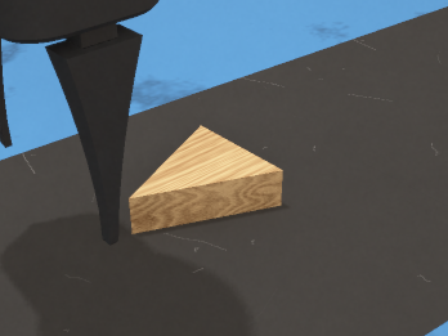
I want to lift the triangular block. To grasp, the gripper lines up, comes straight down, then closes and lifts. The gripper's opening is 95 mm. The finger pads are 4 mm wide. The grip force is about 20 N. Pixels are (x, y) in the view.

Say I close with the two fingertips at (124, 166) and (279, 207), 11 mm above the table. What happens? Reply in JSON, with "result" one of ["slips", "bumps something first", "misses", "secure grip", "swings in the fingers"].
{"result": "secure grip"}
